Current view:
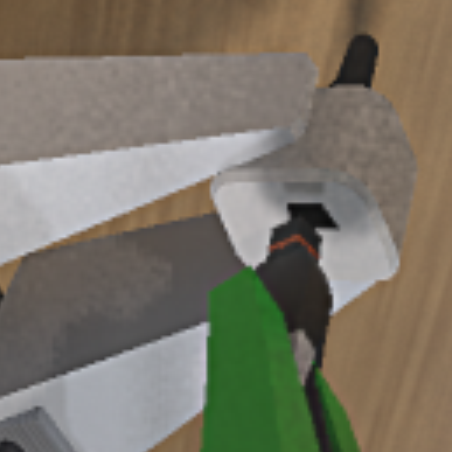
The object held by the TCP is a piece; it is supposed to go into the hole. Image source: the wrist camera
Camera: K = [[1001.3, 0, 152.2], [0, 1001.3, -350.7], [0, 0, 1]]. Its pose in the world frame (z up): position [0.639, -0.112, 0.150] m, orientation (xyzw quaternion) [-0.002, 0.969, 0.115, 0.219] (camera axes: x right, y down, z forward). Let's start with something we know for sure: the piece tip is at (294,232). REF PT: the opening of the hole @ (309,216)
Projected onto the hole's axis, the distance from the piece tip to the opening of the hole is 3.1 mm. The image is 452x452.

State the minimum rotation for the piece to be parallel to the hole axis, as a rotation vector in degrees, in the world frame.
[-9, 9, -1]
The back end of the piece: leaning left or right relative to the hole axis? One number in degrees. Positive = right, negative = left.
6
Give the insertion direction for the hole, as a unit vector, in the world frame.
[0.03, -0.10, -0.99]
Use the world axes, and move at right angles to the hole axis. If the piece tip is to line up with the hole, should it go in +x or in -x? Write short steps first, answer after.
Move right ≈ 1.2 mm, along [-0.96, 0.26, -0.06]
Move away from the camera ≈ 0.0 mm, along [0.26, 0.96, -0.08]
x: 1.2 × -0.96 + 0.0 × 0.26 = -1.2 mm
Final answer: -x
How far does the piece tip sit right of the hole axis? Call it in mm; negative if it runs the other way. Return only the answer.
-1.2
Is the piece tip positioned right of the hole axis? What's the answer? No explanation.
No
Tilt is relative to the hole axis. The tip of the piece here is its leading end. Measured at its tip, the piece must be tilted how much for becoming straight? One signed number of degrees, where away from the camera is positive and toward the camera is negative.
-11°
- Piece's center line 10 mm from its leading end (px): (284,295)
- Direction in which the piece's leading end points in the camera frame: [0.25, -0.16, 0.95]
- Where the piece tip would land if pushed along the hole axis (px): (300,212)
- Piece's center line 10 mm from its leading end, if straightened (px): (271,303)
